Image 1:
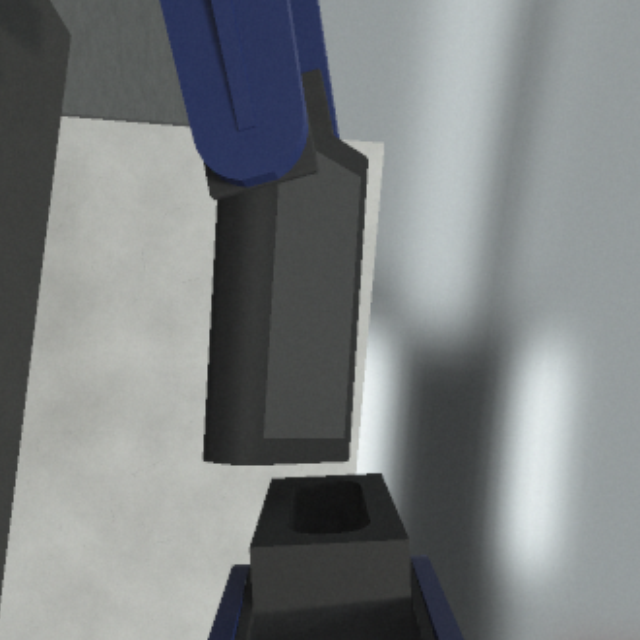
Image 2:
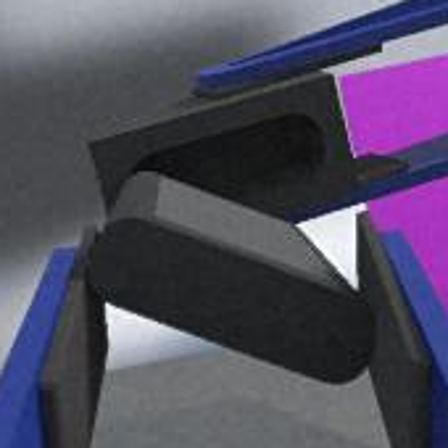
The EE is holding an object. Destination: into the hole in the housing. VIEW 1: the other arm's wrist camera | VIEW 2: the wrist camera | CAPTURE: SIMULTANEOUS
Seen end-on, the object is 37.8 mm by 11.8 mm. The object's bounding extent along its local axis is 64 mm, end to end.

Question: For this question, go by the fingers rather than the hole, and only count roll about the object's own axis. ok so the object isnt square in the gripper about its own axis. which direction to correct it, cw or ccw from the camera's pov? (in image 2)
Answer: ccw
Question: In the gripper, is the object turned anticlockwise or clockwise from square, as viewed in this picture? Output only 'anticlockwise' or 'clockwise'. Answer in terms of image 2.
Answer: clockwise
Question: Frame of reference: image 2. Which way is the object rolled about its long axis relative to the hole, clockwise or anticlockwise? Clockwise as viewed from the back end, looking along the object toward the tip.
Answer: clockwise
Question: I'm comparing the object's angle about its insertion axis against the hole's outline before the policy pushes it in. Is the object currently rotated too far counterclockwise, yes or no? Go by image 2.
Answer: No.
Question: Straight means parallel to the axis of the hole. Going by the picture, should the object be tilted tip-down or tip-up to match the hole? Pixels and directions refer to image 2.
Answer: tip-up
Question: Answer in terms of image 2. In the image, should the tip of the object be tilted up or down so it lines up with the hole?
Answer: up
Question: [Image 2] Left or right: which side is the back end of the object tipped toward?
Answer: Left
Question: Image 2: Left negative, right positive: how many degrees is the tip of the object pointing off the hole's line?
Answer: 8.1°
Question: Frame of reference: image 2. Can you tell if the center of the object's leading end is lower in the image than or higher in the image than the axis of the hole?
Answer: lower
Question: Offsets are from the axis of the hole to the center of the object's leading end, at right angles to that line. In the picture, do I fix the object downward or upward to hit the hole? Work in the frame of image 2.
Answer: Fix it upward in the picture.
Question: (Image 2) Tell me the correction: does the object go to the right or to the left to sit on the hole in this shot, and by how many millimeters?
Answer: To the right, 4.5 millimeters
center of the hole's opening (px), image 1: [327, 503]
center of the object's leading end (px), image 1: [281, 461]
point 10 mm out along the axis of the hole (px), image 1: [325, 452]
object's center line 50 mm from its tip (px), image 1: [297, 207]
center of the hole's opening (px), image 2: [229, 167]
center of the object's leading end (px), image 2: [213, 226]
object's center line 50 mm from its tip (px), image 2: [228, 278]
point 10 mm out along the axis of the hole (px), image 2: [239, 175]
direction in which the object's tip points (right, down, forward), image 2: [-0.07, 0.01, 1.00]
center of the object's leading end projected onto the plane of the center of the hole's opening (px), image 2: [206, 219]
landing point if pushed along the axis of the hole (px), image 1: [283, 496]
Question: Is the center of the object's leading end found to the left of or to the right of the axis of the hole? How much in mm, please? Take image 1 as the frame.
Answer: left, 8.5 mm
